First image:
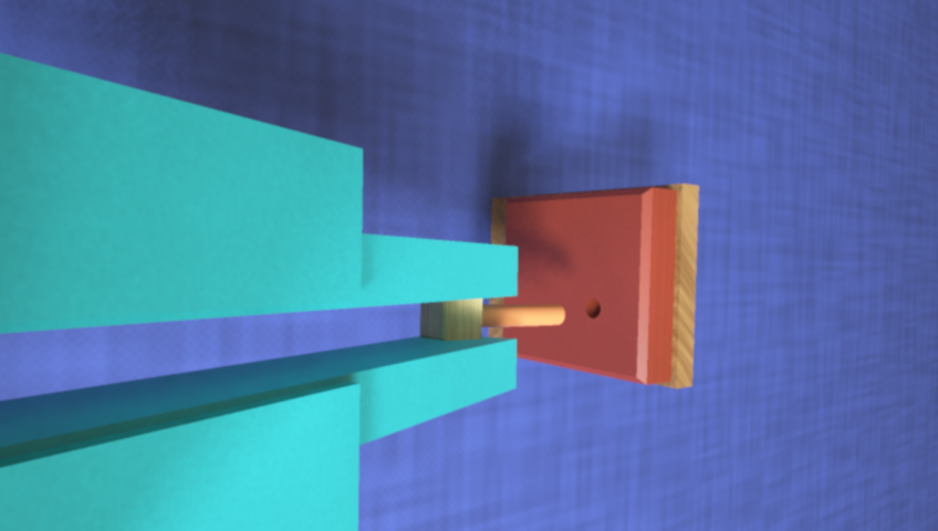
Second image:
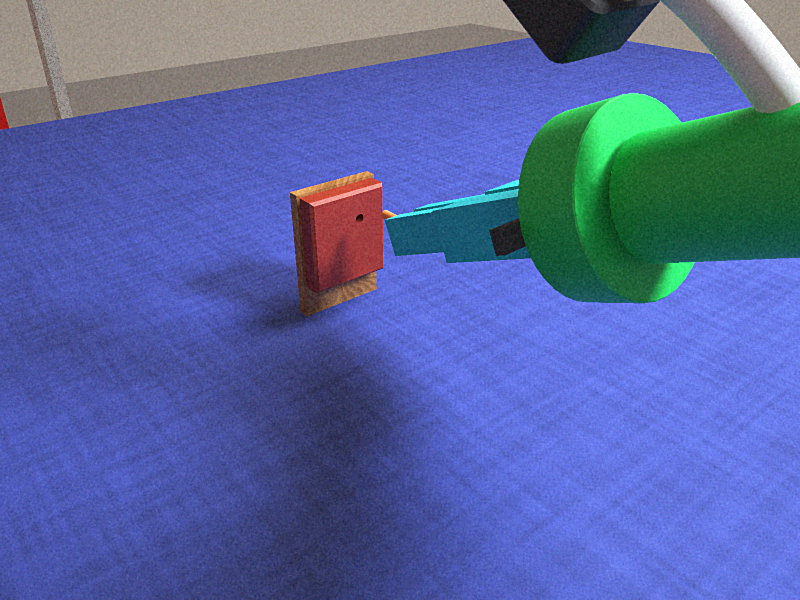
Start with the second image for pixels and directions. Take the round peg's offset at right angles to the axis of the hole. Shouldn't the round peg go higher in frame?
No
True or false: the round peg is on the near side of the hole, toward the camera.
True
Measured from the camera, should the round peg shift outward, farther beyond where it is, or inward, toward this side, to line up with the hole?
Outward
